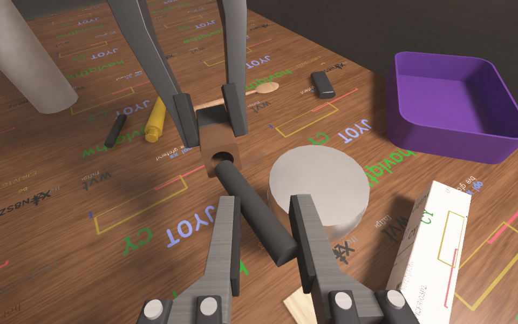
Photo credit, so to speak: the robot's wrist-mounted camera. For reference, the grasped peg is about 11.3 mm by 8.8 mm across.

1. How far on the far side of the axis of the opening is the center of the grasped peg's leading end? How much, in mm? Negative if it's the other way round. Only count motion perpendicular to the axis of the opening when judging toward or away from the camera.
3
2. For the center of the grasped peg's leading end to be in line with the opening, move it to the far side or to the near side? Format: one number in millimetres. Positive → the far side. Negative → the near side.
-3
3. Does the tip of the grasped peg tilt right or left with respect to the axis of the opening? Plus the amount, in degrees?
left, 16 deg
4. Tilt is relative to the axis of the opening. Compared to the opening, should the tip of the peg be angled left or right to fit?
Right.
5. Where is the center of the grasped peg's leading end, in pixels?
(224, 168)
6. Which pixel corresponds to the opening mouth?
(222, 161)
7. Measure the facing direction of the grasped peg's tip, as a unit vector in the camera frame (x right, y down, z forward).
[-0.50, -0.52, 0.69]
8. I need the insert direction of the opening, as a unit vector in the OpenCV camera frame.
[-0.25, -0.60, 0.76]
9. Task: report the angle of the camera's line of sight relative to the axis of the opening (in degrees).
38 deg
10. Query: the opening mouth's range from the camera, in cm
13.3 cm
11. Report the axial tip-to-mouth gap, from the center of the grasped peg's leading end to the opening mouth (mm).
3 mm
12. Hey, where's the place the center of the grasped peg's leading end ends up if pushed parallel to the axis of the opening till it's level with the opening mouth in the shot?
(223, 165)
